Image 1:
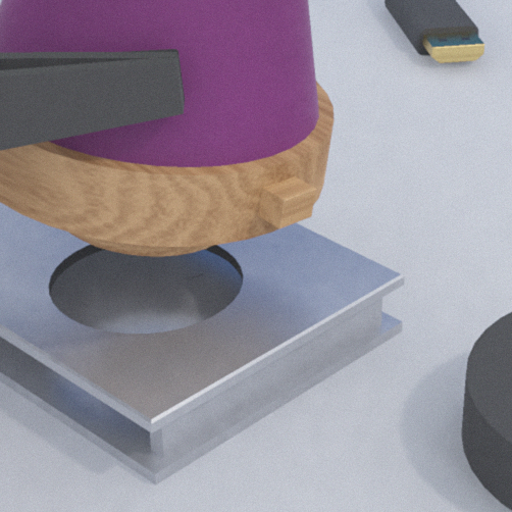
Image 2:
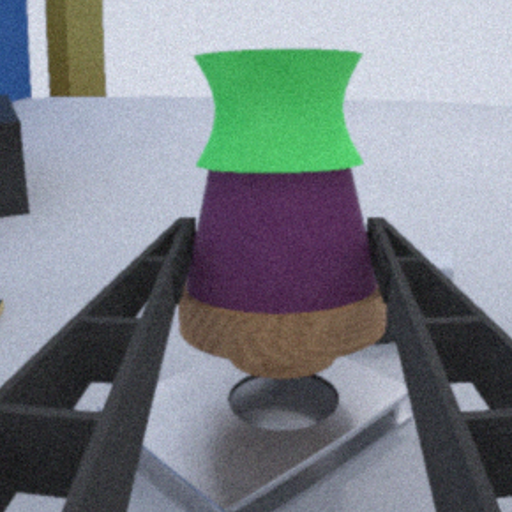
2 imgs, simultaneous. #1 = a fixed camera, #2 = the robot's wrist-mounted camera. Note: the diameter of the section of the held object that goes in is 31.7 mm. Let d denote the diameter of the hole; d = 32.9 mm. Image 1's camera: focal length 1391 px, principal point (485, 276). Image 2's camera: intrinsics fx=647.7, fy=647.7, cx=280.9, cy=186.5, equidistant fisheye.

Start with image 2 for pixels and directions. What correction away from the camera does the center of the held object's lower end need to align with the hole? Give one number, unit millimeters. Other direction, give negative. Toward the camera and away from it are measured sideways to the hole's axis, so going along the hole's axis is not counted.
-0.3

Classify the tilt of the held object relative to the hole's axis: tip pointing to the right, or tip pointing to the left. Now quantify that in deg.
1° right

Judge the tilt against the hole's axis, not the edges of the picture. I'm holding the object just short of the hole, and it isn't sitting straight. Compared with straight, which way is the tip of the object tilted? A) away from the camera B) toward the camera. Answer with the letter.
B

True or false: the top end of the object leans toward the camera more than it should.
False

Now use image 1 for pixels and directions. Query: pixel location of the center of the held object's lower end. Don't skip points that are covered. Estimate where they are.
(144, 209)

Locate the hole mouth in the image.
(147, 280)

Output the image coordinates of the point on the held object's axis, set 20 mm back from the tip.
(153, 102)

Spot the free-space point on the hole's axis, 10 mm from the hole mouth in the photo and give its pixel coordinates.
(143, 230)

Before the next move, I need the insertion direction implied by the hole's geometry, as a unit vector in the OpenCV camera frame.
[-0.07, 0.85, 0.53]

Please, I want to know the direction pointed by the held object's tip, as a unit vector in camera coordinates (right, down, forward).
[-0.20, 0.85, 0.50]

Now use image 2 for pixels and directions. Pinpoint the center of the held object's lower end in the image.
(282, 357)

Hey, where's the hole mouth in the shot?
(283, 397)

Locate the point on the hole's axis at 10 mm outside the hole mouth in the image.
(283, 368)

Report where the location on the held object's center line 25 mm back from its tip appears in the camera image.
(281, 273)

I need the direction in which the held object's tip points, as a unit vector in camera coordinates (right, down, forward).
[0.01, 0.99, 0.13]

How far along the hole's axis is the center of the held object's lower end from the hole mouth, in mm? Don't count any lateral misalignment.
13.9 mm

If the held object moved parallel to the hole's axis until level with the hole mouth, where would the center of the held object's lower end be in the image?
(282, 396)

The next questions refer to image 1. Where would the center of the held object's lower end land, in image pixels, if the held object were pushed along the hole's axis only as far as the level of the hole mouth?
(149, 279)

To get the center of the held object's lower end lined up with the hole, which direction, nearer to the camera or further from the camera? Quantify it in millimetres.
0.2 mm nearer

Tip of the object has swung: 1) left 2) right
1

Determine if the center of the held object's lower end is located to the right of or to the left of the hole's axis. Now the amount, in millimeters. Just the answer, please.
0.4 mm right
